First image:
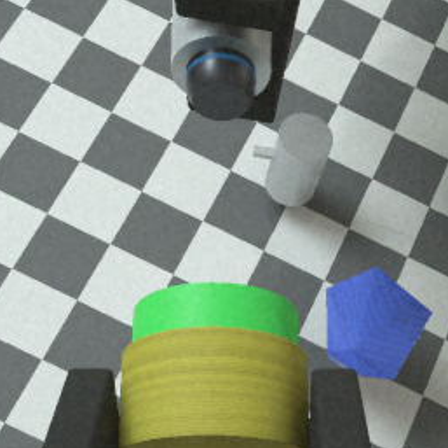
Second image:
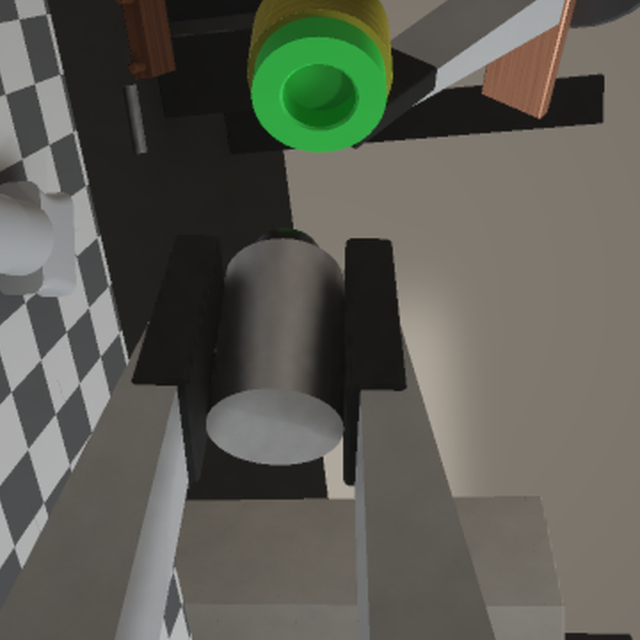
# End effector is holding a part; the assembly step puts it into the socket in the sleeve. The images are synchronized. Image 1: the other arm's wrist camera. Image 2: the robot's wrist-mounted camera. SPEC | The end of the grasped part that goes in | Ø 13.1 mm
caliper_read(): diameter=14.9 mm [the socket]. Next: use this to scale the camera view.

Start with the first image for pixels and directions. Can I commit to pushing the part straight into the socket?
Not yet. Move the part 4.4 mm to the near side. Then slide it straight in.
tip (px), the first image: (220, 102)
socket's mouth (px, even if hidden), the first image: (215, 317)
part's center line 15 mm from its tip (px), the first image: (221, 34)
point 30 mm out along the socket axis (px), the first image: (218, 158)
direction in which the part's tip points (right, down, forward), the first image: [0.00, 0.97, -0.25]
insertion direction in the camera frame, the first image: [0.00, 0.97, -0.25]
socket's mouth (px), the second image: (319, 98)
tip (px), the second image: (286, 251)
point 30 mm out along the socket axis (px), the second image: (315, 195)
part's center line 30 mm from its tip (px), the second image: (276, 402)
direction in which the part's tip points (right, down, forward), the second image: [0.02, -0.74, 0.68]
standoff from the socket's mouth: 44.5 mm
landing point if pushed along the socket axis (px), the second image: (297, 97)
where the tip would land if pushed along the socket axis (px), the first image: (217, 327)
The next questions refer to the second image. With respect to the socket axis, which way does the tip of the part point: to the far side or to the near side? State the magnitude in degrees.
0°
